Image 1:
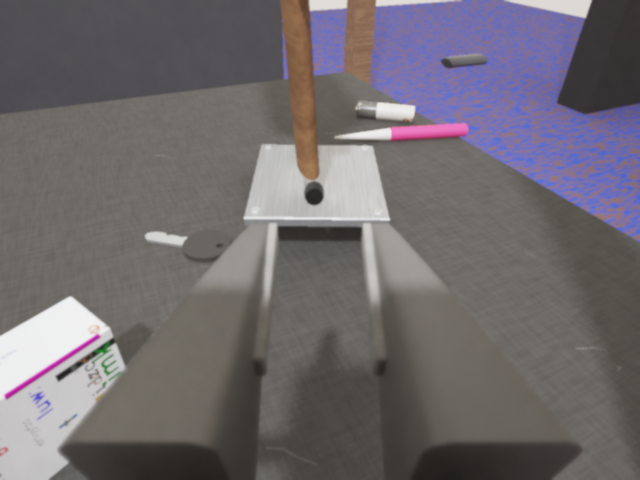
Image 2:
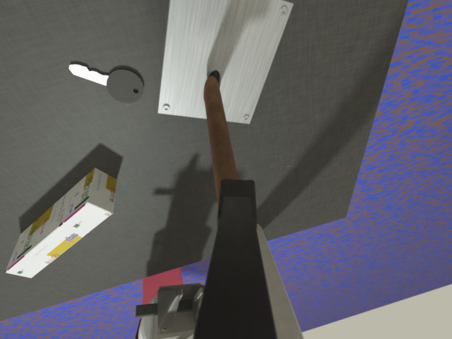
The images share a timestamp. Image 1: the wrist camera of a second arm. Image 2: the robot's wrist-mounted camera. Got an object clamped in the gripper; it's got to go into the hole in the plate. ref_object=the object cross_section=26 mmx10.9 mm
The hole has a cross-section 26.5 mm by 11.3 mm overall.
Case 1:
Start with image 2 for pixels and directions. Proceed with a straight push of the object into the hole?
No. Swing the object's rear end 7° right and 4° to the near side, pivoting on its tip. Turn it 15° clockwise, as seen from its rear end. Shift the object 1.6 mm right and 4.0 mm to the far side. Then slide it straight in.
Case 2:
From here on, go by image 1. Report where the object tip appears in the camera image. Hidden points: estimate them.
[307, 166]
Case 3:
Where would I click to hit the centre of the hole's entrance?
[314, 192]
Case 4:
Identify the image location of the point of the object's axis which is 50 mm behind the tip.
[300, 75]
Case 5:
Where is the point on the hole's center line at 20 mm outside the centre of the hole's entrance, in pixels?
[314, 159]
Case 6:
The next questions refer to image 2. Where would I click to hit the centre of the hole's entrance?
[211, 88]
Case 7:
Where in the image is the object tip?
[211, 94]
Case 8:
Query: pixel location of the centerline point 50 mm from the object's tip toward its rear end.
[220, 146]
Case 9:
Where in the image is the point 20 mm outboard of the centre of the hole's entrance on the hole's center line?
[217, 101]
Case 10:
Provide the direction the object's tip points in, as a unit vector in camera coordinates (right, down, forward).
[-0.13, -0.75, 0.65]
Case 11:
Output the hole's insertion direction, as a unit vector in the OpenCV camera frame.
[-0.23, -0.66, 0.72]
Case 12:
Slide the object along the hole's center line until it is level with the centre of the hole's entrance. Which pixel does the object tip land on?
[207, 84]
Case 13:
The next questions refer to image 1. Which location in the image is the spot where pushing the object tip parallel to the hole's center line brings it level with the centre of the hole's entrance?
[307, 190]
